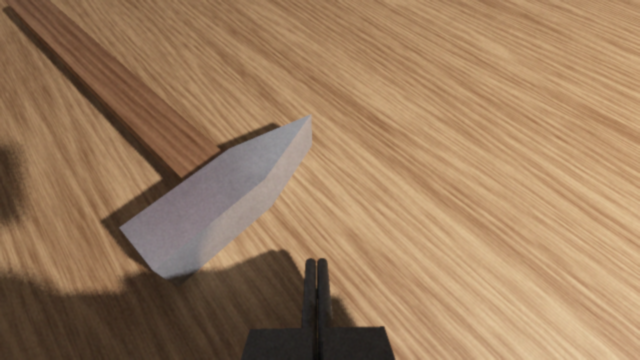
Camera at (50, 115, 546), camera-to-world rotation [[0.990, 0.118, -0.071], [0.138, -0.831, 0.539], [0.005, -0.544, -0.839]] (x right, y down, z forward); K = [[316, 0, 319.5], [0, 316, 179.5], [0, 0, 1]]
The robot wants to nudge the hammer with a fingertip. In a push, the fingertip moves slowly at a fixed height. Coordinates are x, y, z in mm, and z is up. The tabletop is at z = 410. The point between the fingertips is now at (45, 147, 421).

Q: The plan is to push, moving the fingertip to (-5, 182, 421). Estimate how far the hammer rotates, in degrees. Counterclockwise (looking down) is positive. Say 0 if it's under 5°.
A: 0

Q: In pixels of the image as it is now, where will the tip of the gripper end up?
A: (220, 194)

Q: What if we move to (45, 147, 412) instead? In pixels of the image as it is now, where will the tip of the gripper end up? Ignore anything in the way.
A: (316, 292)
